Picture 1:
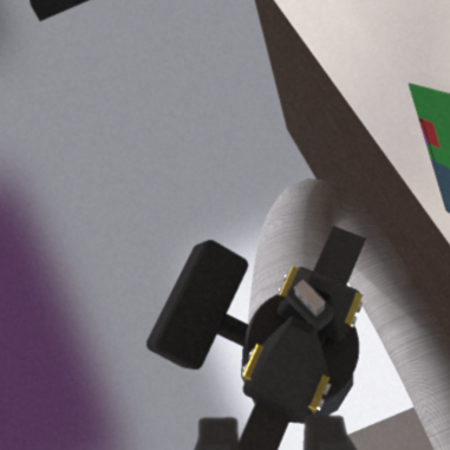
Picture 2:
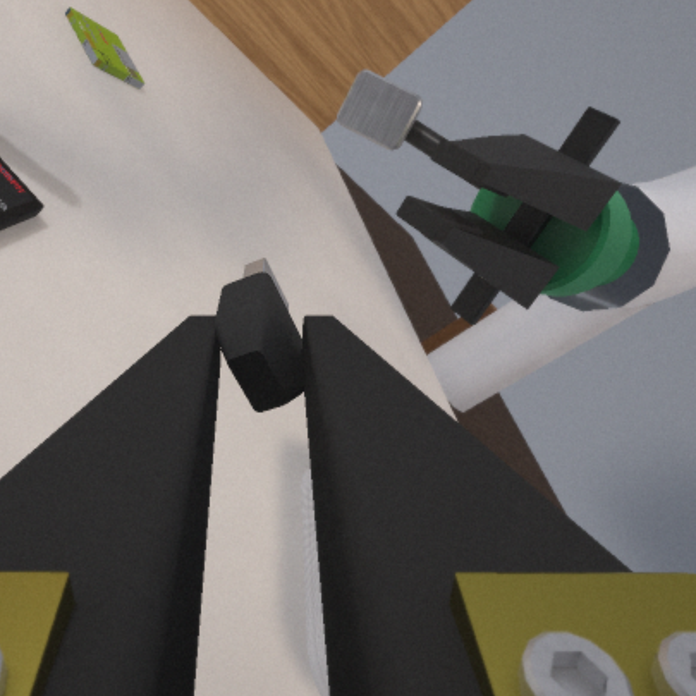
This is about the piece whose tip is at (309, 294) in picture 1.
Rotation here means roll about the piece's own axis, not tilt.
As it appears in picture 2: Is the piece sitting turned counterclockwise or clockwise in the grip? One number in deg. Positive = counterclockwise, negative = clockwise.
24
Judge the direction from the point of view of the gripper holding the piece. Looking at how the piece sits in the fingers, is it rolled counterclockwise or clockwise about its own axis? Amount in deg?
Counterclockwise, 24°
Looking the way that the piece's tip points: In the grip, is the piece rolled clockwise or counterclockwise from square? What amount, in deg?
Counterclockwise, 24°
